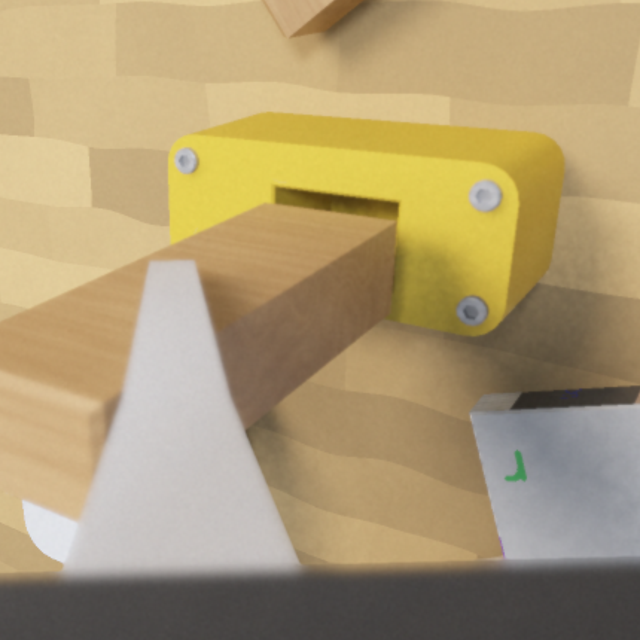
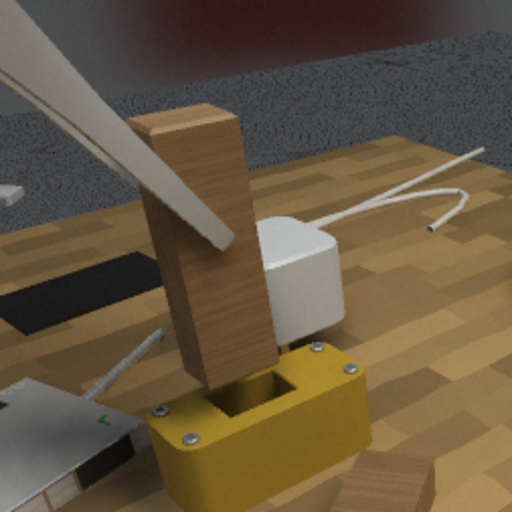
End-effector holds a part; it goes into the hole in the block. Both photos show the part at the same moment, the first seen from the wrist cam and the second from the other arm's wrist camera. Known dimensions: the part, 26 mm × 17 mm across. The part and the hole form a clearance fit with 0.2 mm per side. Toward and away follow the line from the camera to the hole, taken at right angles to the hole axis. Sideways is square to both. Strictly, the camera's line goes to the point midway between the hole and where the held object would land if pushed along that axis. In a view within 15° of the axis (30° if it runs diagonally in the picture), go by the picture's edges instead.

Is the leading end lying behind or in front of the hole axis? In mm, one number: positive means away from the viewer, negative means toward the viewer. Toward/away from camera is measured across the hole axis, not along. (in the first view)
-4.6
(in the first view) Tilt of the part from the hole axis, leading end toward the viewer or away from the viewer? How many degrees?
0 deg
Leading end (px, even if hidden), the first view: (329,254)
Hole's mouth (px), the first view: (331,237)
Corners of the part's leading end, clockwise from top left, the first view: (273,208), (392,225), (387,303), (272,281)
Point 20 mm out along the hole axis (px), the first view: (282,265)
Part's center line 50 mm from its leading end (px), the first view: (173,348)
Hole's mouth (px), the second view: (251,392)
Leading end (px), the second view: (233,369)
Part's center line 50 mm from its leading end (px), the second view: (203,227)
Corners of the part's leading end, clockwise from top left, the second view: (190,373), (252,349), (275,364), (212,390)
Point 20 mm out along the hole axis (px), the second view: (241,342)
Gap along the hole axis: 11.9 mm
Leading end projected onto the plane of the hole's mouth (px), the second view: (239,398)
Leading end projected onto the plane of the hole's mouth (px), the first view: (356,238)
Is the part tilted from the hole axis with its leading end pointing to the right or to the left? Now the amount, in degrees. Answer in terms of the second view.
0 deg
